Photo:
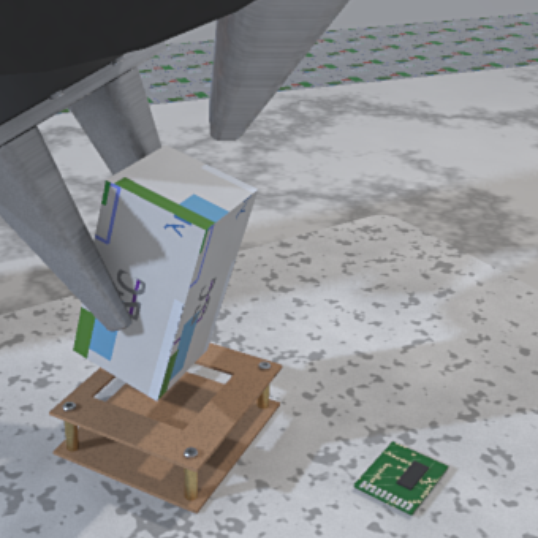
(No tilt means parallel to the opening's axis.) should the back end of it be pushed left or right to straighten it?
left

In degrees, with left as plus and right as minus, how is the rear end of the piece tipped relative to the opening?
-12.5°

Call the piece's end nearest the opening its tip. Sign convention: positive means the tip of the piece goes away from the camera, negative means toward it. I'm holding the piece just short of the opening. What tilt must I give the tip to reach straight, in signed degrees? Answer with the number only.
-8.1

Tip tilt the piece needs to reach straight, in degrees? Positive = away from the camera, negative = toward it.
-8.1°

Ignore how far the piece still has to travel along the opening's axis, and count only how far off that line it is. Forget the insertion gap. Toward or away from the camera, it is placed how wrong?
Too much toward the camera

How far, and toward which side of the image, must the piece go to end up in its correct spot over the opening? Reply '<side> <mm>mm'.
right 8.3mm

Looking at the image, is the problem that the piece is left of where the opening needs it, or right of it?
It's left of it.
